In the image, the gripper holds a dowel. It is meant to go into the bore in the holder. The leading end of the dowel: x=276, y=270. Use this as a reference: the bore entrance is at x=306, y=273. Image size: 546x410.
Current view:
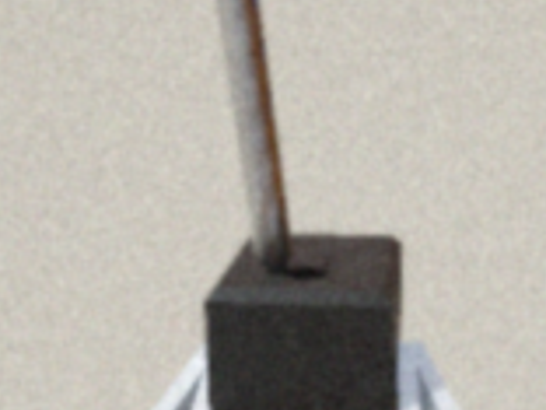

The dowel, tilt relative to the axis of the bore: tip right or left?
Right
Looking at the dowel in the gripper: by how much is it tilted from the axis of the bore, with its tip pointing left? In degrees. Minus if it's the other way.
-6
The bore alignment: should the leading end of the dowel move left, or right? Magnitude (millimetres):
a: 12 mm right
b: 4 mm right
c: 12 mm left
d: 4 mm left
b
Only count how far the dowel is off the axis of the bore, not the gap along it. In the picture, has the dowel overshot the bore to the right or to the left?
It has overshot to the left.
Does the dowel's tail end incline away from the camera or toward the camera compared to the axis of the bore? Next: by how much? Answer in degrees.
Toward, 11°
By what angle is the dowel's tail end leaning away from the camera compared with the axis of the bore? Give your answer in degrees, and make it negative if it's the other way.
-11
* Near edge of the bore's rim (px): x=306, y=280
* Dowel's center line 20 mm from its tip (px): x=254, y=113
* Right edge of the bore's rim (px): x=331, y=273
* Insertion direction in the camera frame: [-0.01, 0.94, 0.33]
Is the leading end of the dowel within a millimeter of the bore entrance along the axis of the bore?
Yes
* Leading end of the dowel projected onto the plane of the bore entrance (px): x=276, y=274
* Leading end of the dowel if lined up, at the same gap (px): x=306, y=270
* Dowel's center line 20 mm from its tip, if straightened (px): x=274, y=104
